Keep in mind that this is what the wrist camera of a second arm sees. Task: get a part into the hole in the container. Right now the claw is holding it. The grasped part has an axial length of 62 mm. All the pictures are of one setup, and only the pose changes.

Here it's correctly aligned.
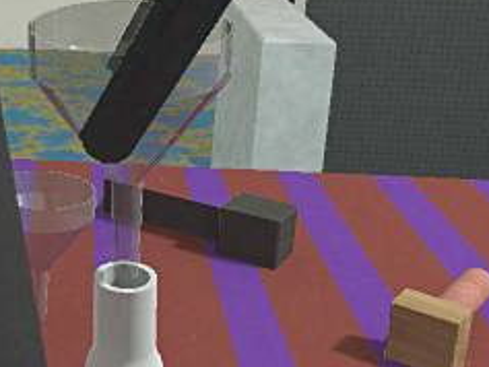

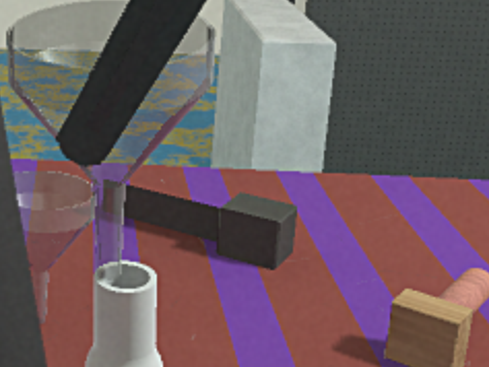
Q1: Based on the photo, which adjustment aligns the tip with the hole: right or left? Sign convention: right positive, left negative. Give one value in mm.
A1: +4
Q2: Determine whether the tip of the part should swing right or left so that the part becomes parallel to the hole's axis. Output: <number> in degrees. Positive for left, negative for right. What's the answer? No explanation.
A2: +0.4
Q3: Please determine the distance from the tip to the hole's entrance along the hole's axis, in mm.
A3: 0 mm
